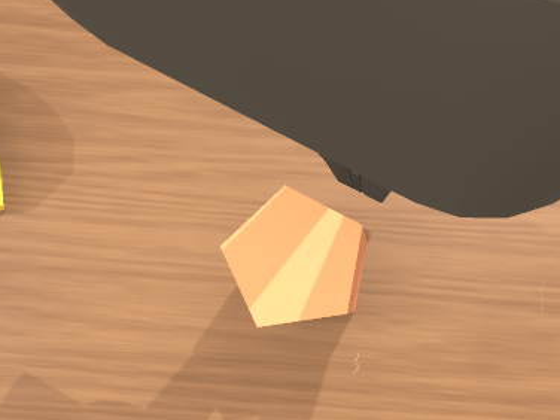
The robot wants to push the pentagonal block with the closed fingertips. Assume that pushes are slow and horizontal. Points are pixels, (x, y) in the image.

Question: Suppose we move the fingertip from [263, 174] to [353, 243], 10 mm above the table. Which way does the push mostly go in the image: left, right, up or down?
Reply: right

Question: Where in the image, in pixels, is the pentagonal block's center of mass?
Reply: [305, 264]

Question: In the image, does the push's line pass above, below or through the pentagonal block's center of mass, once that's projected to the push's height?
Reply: Above it

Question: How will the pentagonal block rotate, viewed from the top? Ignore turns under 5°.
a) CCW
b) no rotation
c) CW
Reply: c
